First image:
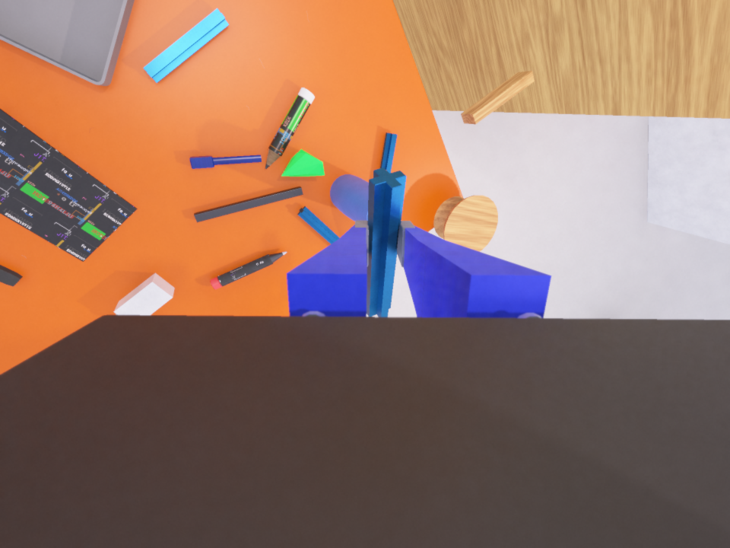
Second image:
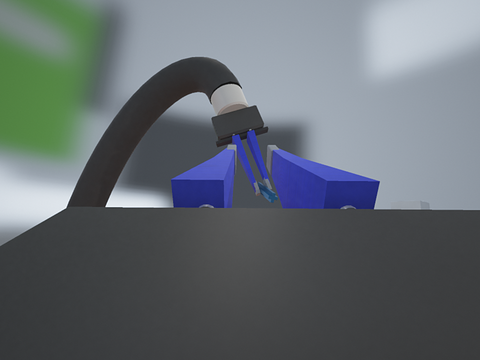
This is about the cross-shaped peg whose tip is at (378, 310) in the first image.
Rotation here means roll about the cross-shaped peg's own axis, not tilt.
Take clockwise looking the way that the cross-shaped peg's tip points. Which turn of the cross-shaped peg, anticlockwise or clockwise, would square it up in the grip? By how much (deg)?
29° clockwise
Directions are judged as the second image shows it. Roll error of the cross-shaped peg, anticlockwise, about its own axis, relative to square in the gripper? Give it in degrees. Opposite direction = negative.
-29
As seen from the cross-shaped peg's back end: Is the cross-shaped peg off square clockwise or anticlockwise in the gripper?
Anticlockwise
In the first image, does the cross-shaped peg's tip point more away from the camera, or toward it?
Away
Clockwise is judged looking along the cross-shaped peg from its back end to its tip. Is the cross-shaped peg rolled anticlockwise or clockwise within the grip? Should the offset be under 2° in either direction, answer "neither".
Anticlockwise
